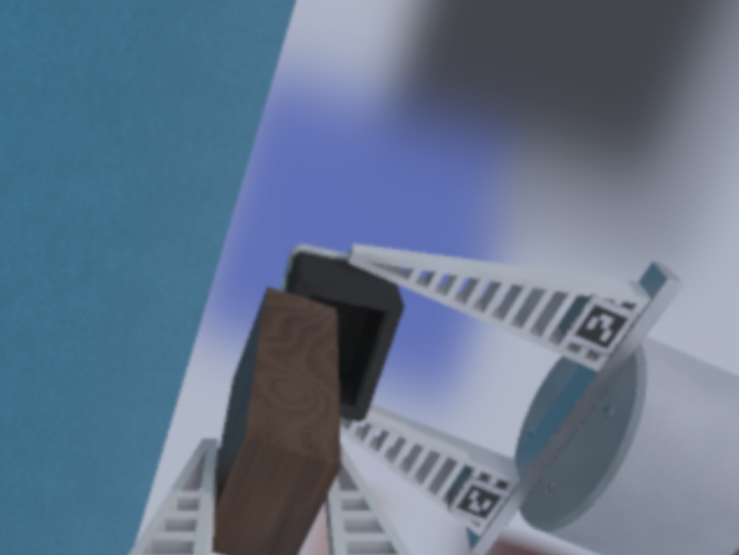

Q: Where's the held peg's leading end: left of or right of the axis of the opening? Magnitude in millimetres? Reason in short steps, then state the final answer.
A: Tip at (282, 344), opening at (332, 354)
Gap along the axis ≈ 11.9 mm
Pushed straight in, it lands at (282, 326)
Its miss has a component of 47.9 px left
Scale that way ≈ 3.15 px/mm
Offset = 47.9 / 3.15 = 15.2 mm
Answer: Left, 15.2 mm
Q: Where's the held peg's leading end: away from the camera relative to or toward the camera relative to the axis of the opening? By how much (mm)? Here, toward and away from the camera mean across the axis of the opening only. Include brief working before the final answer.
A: Tip at (282, 344), opening at (332, 354)
Gap along the axis ≈ 11.9 mm
Pushed straight in, it lands at (282, 326)
Its miss has a component of 32.4 px toward the camera
Scale that way ≈ 2.76 px/mm
Offset = 32.4 / 2.76 = 11.7 mm
Answer: Toward, 11.7 mm
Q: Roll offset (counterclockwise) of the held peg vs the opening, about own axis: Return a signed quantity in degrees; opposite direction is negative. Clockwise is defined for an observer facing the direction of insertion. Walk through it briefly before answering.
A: Across its tip, its midline runs from (249, 333) to (316, 355)
Matched to the opening, that would run from (248, 336) to (317, 352)
So it's rolled about 6° clockwise
Answer: -6
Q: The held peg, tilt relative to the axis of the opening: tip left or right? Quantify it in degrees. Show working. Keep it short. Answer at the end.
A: Tip at (282, 344)
50 mm back along its center line: (274, 441)
If it were straight, that would be at (285, 442)
The difference has a component of 11.3 px left
At about 4.05 px/mm, that's 11.3 / 4.05 = 2.8 mm
Its rear end leans asin(2.8 / 50) = 3° that way, so its tip points right
Answer: Right, 3°
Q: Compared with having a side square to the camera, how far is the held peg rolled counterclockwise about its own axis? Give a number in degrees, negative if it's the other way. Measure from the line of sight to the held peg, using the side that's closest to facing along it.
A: -15
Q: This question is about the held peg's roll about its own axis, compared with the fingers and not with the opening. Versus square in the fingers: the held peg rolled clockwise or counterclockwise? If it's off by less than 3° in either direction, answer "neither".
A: Clockwise
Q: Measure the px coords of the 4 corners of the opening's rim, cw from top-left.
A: (310, 296), (385, 312), (354, 407), (282, 393)
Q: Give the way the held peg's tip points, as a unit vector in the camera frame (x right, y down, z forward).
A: [0.06, -0.49, 0.87]
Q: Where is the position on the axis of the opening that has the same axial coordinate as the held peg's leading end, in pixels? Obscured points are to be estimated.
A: (335, 373)
